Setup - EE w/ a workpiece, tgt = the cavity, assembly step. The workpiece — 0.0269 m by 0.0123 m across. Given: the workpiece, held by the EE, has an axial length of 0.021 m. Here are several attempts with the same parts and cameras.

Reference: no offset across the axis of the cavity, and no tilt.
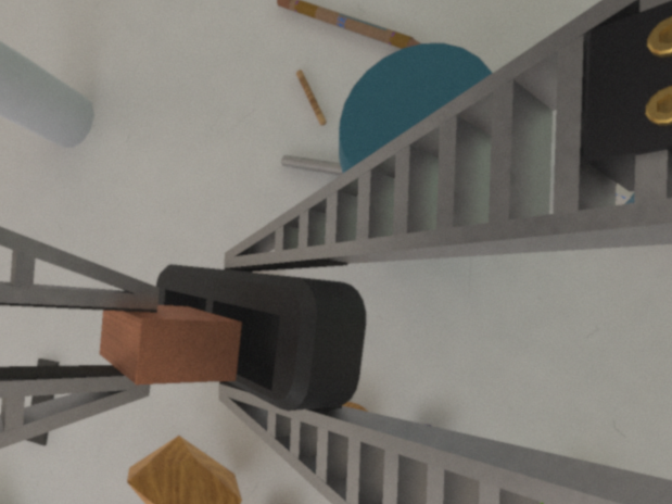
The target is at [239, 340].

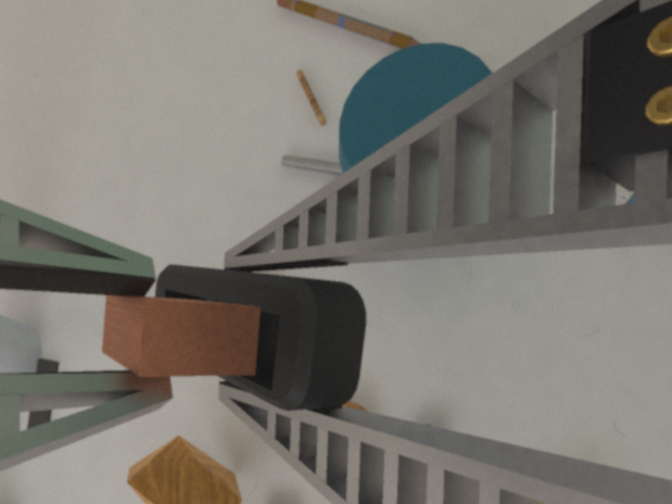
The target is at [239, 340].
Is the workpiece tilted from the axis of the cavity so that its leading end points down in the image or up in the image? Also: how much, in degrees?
Down, 0.6°
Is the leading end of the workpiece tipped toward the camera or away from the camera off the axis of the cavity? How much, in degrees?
Toward, 2.1°
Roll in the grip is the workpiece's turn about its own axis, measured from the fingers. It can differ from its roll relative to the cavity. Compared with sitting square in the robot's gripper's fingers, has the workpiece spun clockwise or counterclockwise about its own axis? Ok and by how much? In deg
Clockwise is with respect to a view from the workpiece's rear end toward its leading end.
Clockwise, 30.3°
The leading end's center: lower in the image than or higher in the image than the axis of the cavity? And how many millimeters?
Higher, 2 mm
